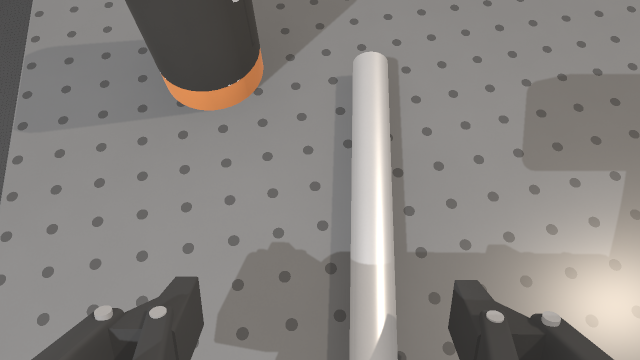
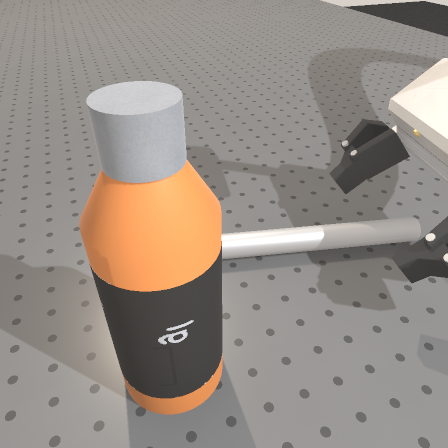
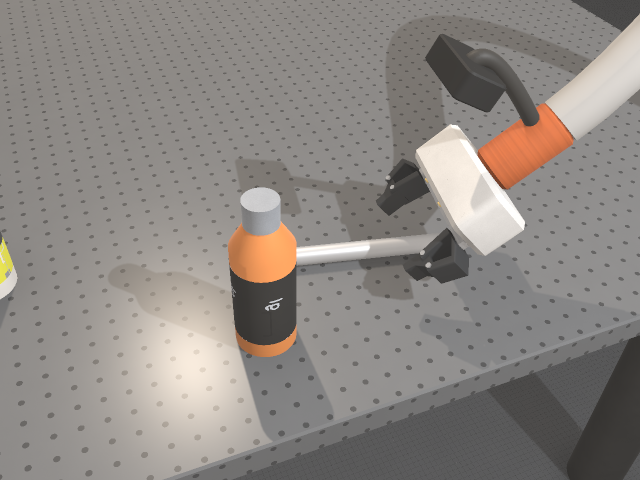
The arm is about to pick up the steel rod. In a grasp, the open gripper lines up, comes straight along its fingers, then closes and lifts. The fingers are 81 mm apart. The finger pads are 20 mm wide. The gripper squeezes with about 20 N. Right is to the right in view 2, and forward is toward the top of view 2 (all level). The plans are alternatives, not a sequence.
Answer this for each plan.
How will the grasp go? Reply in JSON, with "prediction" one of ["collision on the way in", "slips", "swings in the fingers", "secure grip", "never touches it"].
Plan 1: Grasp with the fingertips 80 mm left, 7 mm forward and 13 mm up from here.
{"prediction": "never touches it"}
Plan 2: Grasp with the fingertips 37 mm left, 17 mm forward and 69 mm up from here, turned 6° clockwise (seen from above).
{"prediction": "never touches it"}
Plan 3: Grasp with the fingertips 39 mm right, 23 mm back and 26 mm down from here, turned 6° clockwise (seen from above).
{"prediction": "collision on the way in"}
